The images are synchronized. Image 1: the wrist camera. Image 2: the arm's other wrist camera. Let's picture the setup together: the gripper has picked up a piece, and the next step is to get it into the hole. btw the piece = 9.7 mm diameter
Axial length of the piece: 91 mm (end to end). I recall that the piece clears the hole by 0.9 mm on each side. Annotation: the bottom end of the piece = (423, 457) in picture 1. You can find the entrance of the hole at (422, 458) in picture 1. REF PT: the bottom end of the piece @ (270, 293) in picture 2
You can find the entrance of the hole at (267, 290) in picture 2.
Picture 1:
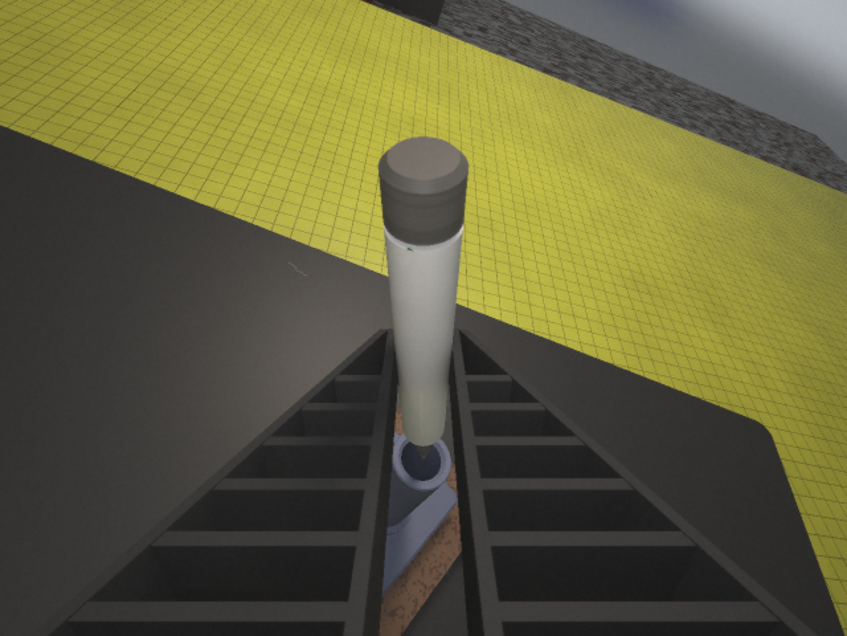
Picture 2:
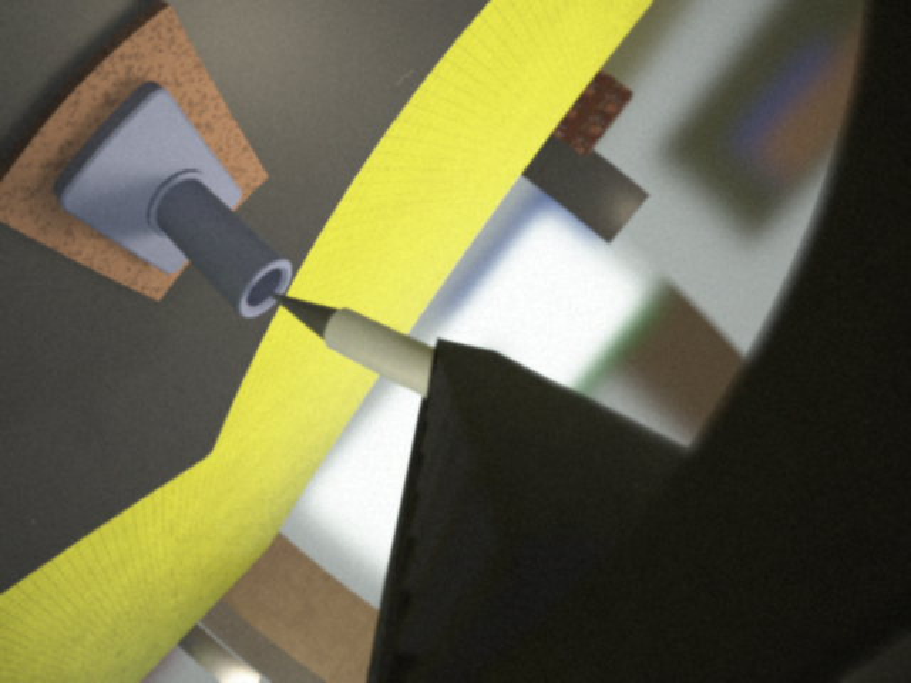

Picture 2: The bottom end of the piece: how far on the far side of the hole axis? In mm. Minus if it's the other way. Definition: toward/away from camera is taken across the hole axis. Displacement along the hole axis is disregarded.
0
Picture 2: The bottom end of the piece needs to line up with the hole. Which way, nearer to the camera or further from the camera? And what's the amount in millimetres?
0 mm
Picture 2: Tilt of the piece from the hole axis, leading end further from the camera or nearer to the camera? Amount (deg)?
14° further
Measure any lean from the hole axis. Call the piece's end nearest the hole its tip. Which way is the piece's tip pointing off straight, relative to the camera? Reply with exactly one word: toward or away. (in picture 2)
away
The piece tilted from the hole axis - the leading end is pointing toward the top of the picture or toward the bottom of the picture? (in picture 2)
Down
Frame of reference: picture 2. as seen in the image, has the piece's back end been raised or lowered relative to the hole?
it's been raised.
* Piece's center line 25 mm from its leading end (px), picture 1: (423, 418)
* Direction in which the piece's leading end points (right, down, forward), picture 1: [0.00, 0.60, 0.80]
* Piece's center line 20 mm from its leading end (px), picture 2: (334, 326)
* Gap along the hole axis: 2 mm
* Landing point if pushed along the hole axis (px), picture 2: (266, 289)
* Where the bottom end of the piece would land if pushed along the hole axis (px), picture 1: (421, 459)
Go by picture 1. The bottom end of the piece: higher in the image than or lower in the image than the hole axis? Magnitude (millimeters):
0 mm
